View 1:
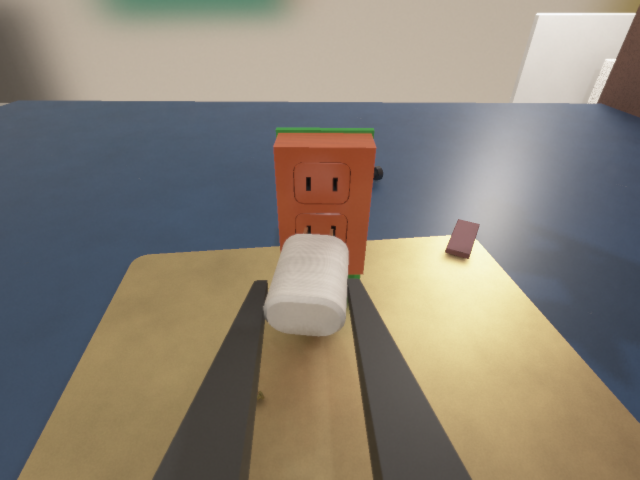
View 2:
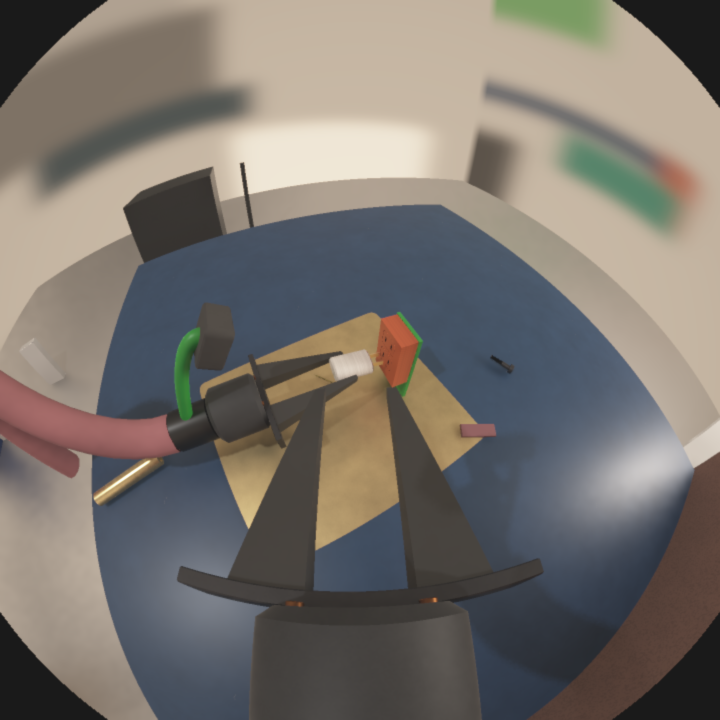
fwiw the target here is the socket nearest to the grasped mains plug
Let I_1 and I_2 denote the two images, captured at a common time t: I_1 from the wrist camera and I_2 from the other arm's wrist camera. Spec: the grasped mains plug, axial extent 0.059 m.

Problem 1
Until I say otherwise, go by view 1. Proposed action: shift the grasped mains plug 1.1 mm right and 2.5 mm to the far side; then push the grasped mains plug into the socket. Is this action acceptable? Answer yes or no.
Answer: No. Swing the grasped mains plug's back end 4° right, pivoting on its leading end. Then make that move, and guide it straight in.
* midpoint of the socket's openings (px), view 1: (321,231)
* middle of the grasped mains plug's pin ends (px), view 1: (318,233)
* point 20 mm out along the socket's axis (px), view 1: (320,254)
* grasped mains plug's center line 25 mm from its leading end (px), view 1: (313,263)
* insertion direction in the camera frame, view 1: [0.03, -0.56, 0.82]
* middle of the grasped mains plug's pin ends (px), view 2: (381,357)
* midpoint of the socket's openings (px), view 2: (385,358)
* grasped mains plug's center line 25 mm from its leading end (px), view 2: (361,362)
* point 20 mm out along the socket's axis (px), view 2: (370,363)
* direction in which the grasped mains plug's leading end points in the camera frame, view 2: [0.94, -0.23, 0.25]
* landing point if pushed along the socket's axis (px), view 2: (385,356)
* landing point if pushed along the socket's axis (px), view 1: (319,227)
